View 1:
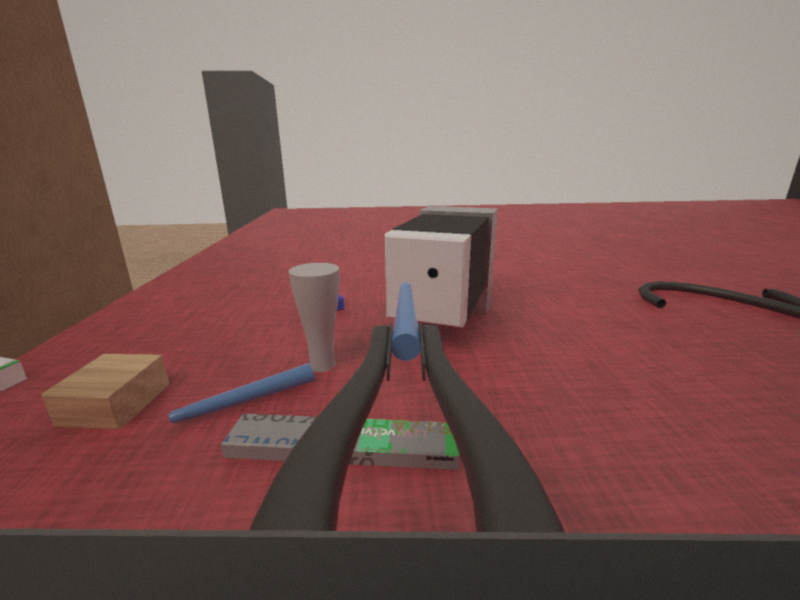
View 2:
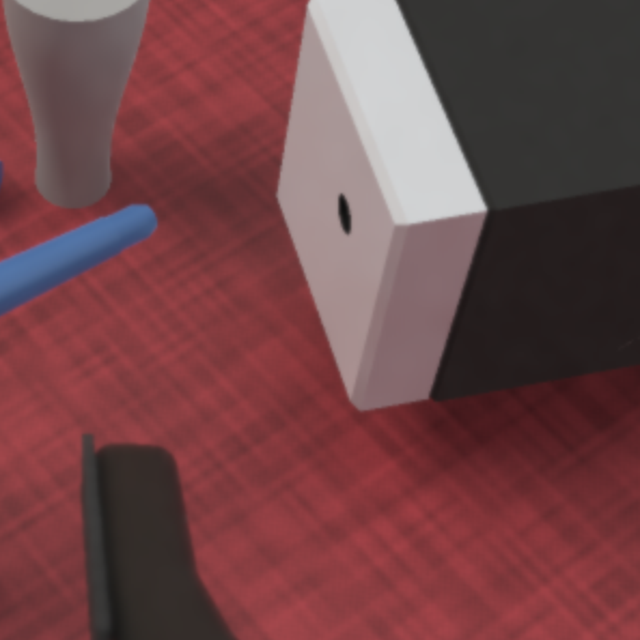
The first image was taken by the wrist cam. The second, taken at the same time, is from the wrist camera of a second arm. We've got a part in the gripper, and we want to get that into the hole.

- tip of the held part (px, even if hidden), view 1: (405, 287)
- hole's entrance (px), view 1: (432, 273)
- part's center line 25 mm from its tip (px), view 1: (405, 307)
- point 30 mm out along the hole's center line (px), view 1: (412, 293)
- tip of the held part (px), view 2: (150, 216)
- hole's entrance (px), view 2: (344, 214)
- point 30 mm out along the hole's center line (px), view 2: (124, 252)
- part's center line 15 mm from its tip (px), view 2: (54, 262)
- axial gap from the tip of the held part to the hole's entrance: 25.4 mm
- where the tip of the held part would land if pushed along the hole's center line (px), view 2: (335, 184)
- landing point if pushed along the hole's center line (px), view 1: (423, 270)
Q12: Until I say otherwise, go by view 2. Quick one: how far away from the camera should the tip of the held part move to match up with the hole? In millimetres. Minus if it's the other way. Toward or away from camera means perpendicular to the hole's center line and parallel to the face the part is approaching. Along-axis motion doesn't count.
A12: -2.1
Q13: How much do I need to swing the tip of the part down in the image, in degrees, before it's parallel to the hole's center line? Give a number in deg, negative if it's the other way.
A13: +15
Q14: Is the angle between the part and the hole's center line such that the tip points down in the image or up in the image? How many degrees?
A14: 15 deg up
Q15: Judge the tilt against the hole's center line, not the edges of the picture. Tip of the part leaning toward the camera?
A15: No
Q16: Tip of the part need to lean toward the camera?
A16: Yes
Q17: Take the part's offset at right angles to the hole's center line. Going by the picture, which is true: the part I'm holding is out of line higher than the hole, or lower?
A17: higher
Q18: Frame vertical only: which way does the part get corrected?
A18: Toward the bottom
